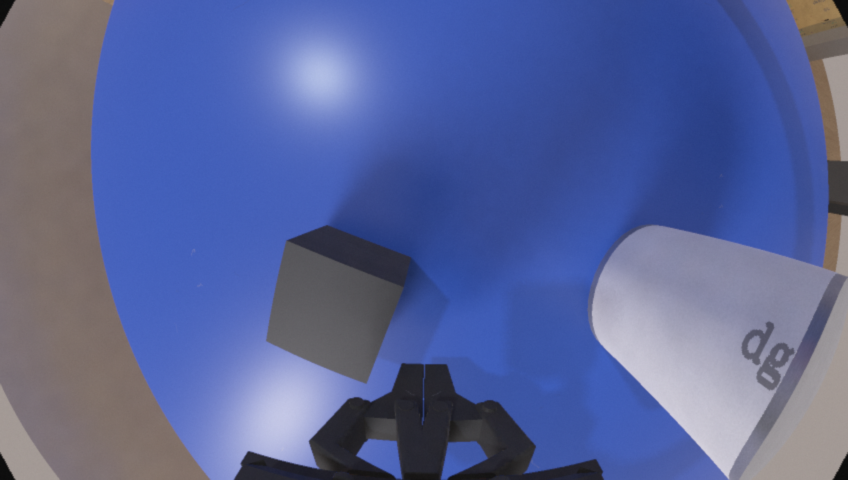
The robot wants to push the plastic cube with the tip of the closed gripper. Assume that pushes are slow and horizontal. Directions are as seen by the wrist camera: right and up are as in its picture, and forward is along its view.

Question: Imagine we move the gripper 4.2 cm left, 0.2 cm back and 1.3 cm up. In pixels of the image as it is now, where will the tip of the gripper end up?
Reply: (317, 342)

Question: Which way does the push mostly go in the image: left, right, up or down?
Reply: left

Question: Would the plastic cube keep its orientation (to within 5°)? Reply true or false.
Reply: false

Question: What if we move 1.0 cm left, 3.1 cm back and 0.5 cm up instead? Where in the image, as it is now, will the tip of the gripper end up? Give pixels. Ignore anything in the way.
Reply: (391, 404)
